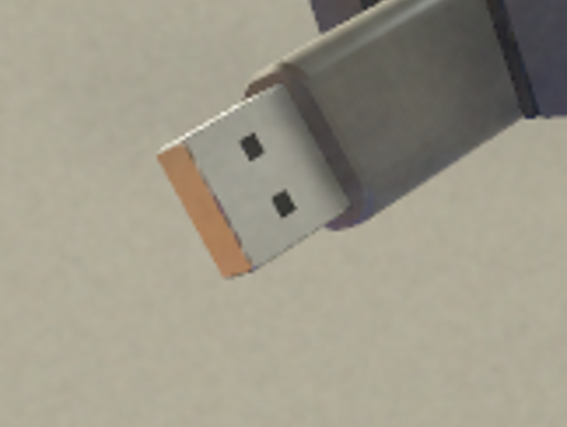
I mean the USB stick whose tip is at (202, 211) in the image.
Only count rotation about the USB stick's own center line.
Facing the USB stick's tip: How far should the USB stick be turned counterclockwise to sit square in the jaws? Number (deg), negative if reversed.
-13
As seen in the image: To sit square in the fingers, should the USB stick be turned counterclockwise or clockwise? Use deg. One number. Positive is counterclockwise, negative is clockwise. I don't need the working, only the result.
-13
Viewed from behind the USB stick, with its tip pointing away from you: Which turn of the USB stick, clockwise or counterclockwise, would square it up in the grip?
Counterclockwise
